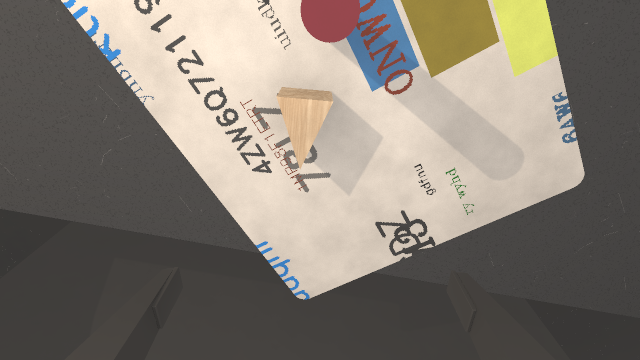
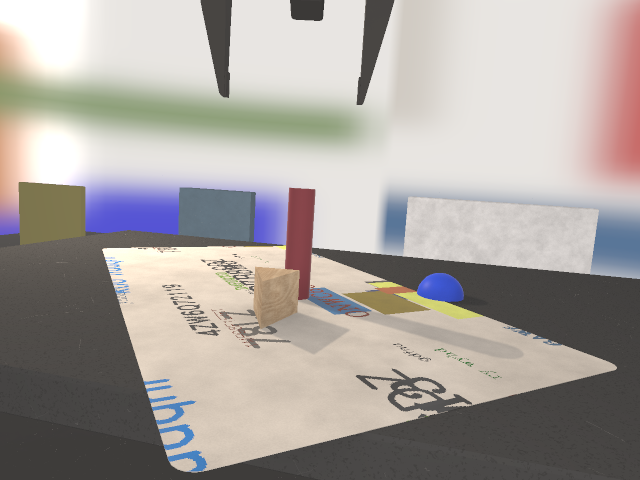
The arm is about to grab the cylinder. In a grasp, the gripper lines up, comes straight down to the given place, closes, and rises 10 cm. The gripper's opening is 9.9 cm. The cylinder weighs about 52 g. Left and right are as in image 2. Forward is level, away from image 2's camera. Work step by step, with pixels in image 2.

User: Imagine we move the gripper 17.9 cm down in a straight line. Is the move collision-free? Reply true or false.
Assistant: Path of the gripper's tip: (291, 100) to (280, 327)
Height above the table: 17.6 cm to -0.3 cm
After 16.0 cm, the body of the gripper hits the cylinder at (291, 188).
Answer: false
